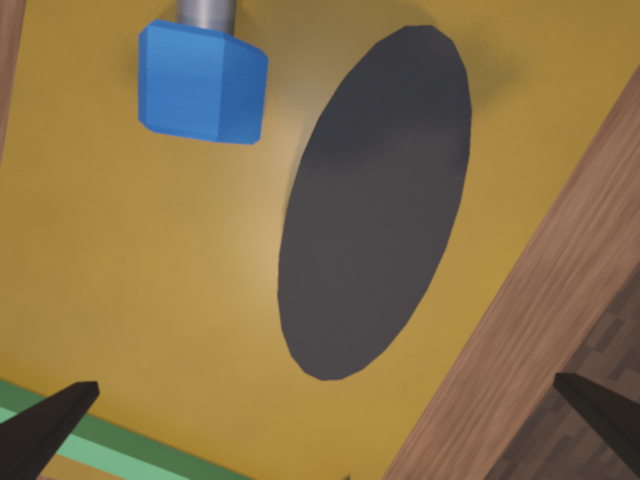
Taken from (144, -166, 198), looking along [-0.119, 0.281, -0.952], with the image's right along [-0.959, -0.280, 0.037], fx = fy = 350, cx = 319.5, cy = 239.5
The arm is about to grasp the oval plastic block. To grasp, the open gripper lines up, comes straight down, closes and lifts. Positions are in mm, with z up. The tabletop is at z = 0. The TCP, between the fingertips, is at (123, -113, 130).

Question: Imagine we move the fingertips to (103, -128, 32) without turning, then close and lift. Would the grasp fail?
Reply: No.

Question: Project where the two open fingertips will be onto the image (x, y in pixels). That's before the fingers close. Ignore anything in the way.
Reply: (257, 230) and (470, 229)

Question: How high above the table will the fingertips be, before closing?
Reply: 32 mm

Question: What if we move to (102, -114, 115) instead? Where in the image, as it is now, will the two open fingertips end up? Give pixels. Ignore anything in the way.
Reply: (212, 362) and (584, 356)

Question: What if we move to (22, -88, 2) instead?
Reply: (375, 308) and (539, 307)

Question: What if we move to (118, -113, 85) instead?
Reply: (186, 299) and (482, 296)

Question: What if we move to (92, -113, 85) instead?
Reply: (261, 316) and (546, 313)

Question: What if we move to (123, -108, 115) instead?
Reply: (128, 363) and (509, 357)
